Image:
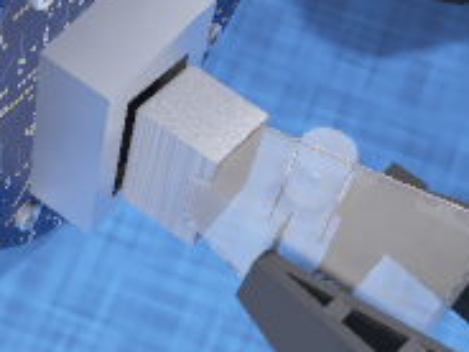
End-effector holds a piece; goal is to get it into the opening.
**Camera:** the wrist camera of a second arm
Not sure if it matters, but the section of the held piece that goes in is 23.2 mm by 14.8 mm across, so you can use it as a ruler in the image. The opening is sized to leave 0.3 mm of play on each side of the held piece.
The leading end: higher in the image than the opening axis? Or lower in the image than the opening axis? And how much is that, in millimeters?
Lower, 0.1 mm
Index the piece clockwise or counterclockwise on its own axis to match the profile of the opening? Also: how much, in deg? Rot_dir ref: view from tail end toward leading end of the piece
0 degrees
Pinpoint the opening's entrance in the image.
(150, 123)
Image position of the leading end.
(154, 126)
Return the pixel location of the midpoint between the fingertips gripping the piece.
(304, 229)
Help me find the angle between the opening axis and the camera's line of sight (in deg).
72 degrees
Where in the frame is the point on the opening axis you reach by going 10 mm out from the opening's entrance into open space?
(198, 155)
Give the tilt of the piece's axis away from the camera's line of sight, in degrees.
73 degrees
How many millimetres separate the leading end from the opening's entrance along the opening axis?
1.0 mm
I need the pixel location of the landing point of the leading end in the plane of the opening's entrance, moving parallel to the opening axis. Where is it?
(150, 123)
